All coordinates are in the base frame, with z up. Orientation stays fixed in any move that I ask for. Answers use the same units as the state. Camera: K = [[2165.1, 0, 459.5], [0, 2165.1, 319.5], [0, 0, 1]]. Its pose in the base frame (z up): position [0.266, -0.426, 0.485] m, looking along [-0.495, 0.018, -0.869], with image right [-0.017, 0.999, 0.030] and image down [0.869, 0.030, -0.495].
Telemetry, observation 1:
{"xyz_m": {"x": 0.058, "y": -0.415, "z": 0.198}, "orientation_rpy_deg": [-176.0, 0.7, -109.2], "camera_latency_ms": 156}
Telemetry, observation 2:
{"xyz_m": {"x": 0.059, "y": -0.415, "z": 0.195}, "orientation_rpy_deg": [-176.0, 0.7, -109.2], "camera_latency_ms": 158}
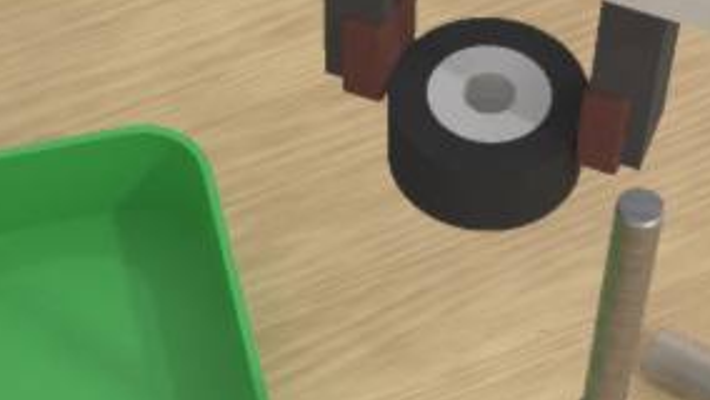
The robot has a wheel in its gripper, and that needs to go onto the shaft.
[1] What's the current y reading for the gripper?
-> -0.415
